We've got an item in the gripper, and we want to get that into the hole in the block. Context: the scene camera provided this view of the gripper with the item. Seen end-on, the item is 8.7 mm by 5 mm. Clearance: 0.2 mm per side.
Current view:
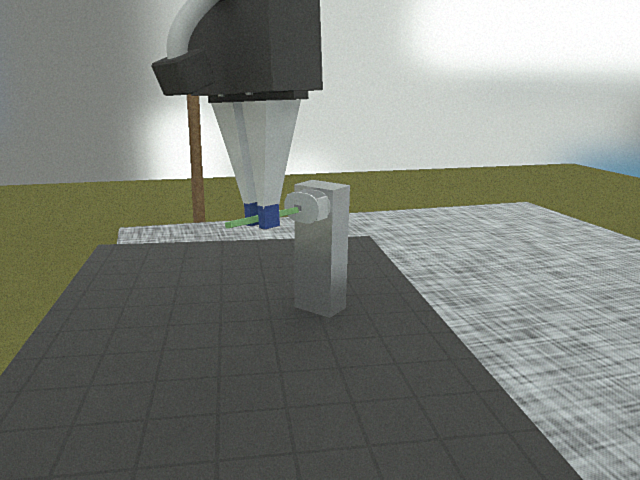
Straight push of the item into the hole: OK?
Not yet. Swing the item's back end 4° toward the bottom of the picture and 10° nearer to the camera, pivoting on its tip. Turn it 17° clockwise, as seen from its back end. Shift the item 1 mm toward the top of the picture and 1 mm nearer to the camera. Then slide it straight in.
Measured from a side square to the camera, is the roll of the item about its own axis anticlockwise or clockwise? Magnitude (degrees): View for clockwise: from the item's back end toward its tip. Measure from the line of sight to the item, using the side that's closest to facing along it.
Can't tell exactly from this view: probably between 6° clockwise and 24° anticlockwise. I'd look again from closer, or from another side.
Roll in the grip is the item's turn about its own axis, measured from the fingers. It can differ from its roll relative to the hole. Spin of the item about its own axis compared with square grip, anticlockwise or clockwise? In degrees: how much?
Unclear from this view: somewhere between 5° anticlockwise and 35° anticlockwise. A closer look or another angle would help.
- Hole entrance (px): [297, 208]
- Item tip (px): [295, 210]
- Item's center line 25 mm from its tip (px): [272, 215]
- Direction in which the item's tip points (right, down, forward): [0.70, -0.20, 0.68]
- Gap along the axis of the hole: 2 mm
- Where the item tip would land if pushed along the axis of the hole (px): [296, 209]
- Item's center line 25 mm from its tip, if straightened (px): [276, 216]
